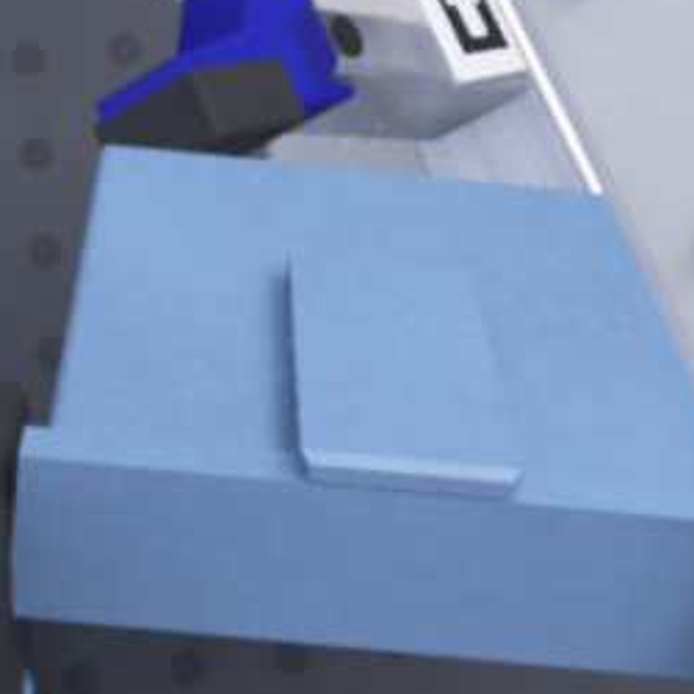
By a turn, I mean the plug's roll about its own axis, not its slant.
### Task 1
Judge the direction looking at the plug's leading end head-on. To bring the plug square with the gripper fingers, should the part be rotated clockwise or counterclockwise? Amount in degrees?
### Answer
clockwise, 5°
